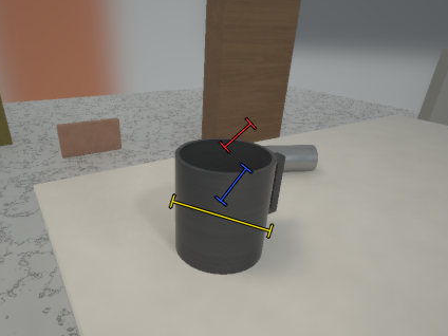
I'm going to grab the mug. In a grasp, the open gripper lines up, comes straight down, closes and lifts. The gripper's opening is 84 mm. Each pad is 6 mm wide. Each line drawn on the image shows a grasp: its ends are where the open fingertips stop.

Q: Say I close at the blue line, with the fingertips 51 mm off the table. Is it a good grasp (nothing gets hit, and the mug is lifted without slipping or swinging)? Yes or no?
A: Yes
